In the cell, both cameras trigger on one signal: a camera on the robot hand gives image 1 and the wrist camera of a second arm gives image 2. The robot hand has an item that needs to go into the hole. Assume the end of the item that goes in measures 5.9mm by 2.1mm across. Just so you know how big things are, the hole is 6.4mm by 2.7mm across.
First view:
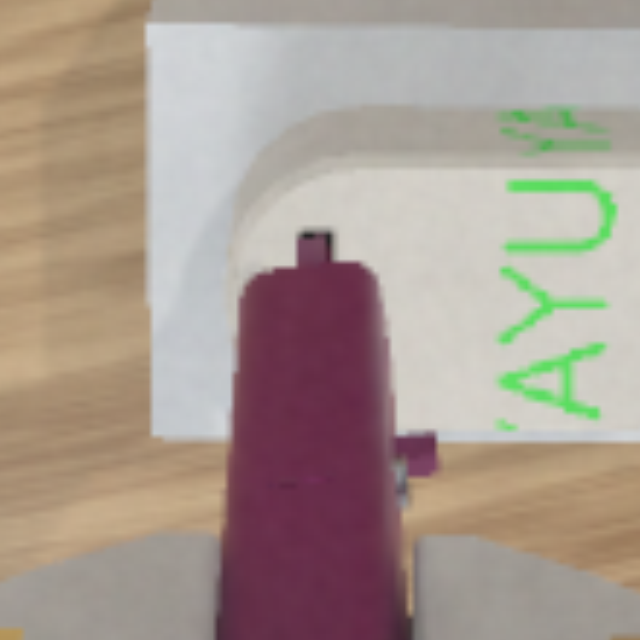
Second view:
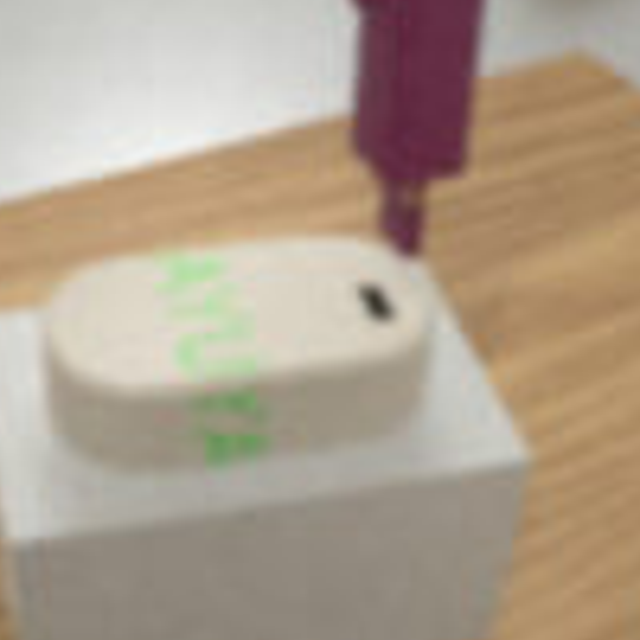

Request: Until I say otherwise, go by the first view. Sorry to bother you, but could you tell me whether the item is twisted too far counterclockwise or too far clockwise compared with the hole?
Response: Counterclockwise
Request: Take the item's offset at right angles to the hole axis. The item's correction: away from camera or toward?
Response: Away from the camera.
